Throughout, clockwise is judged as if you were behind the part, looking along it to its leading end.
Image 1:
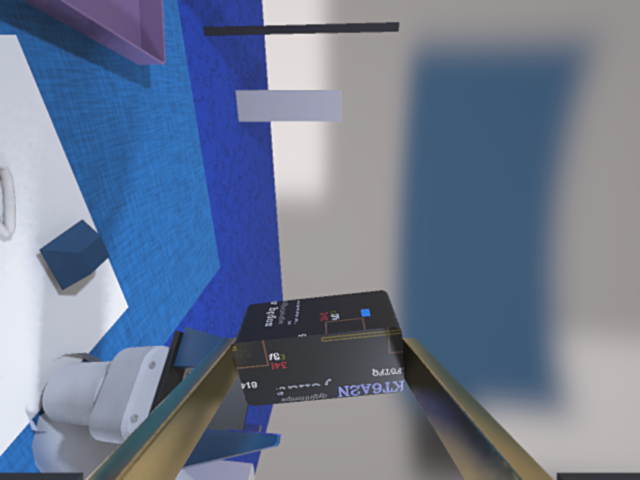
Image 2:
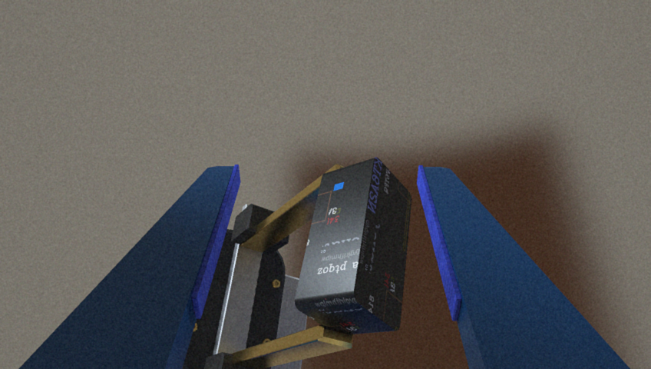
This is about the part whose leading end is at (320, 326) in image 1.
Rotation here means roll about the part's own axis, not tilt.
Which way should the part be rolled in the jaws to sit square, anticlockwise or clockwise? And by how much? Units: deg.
7° clockwise
